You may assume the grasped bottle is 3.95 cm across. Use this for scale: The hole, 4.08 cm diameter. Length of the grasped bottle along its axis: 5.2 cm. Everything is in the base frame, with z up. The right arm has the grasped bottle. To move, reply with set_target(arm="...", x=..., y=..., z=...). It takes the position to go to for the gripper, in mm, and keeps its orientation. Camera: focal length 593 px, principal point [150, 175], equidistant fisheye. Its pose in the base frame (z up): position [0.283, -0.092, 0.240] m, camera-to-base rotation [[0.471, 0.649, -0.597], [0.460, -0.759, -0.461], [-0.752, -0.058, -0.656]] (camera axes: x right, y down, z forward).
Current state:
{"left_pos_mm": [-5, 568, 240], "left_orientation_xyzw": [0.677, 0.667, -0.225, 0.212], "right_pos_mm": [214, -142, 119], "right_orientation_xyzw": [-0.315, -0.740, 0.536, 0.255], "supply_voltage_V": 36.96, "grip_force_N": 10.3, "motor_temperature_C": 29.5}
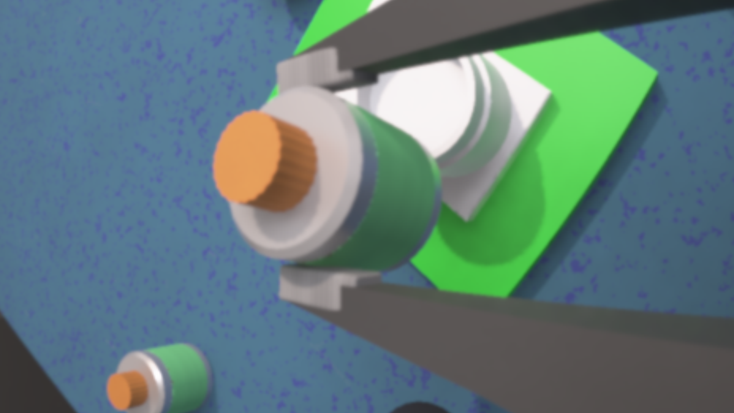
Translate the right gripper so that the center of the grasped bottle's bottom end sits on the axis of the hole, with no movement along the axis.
set_target(arm="right", x=186, y=-119, z=119)
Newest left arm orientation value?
[0.677, 0.667, -0.225, 0.212]
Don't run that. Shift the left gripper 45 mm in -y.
set_target(arm="left", x=-5, y=523, z=240)
